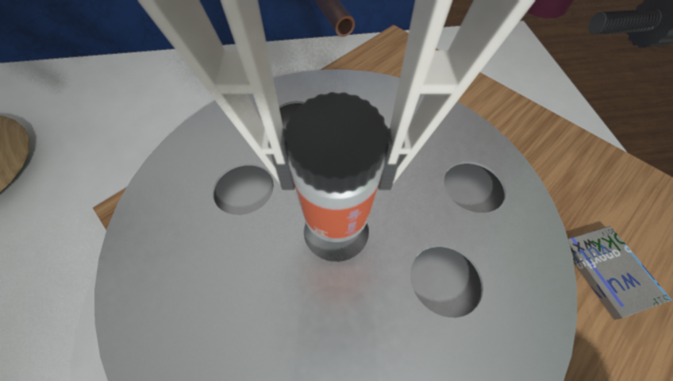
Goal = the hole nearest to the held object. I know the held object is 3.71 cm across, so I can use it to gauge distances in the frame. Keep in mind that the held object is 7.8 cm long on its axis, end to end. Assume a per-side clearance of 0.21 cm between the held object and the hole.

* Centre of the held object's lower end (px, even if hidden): (336, 211)
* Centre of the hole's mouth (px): (336, 229)
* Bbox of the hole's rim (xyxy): [303, 201, 369, 261]
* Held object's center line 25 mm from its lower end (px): (336, 194)
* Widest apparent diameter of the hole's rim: 65 px
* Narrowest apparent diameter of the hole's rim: 60 px
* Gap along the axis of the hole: 2.13 cm
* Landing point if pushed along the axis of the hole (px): (336, 226)
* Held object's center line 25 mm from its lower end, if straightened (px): (336, 188)

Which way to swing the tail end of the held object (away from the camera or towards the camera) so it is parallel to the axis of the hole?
Away

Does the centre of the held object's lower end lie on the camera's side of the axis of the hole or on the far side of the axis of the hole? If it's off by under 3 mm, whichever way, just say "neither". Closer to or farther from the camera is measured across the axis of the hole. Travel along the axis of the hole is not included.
neither

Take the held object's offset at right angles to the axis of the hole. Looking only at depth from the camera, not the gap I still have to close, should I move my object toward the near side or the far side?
Toward the near side.
